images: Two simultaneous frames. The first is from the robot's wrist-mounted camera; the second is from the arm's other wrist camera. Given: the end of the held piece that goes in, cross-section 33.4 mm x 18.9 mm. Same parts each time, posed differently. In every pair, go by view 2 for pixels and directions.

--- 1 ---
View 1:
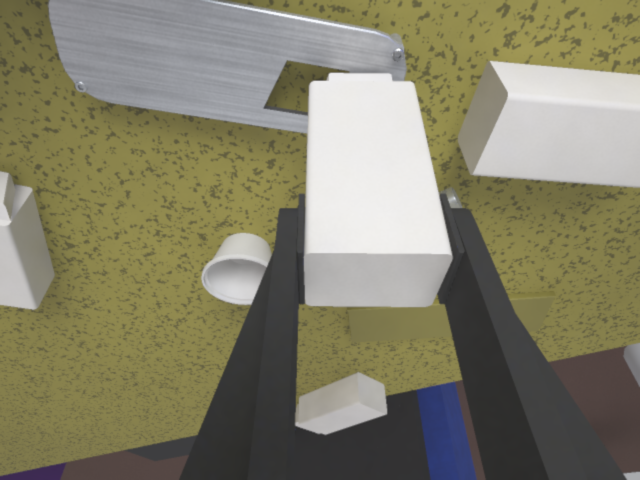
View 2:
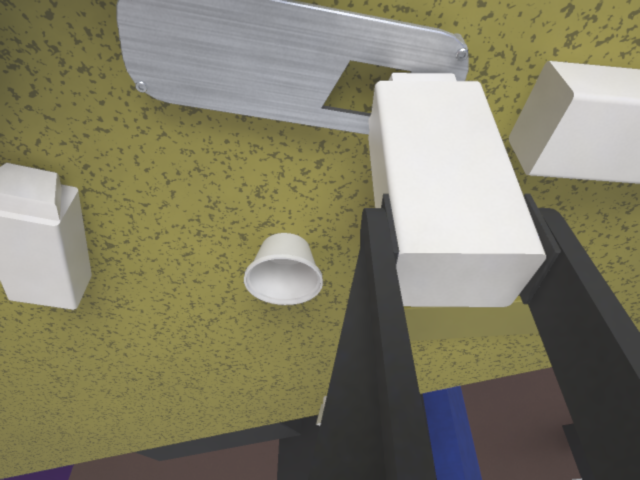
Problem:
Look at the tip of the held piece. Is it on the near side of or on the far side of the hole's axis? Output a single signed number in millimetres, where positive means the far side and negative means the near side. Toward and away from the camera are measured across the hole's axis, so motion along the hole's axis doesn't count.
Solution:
6.2

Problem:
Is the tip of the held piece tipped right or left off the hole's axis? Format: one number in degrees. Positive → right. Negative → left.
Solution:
2
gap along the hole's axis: 1.1 mm

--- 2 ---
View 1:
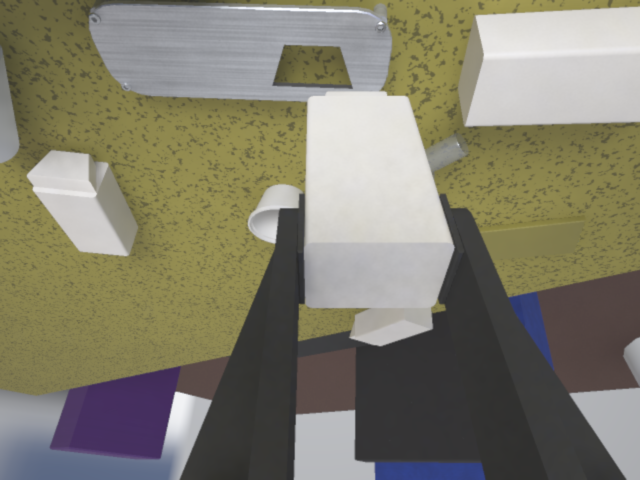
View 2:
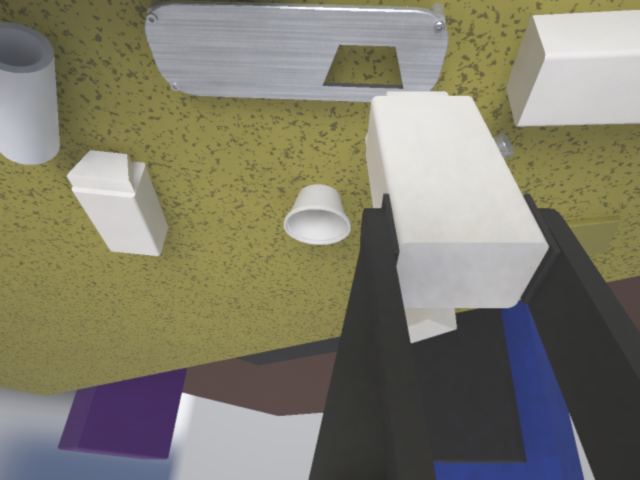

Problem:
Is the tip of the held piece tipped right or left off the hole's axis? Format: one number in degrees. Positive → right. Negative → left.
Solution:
-6
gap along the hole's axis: 26.7 mm
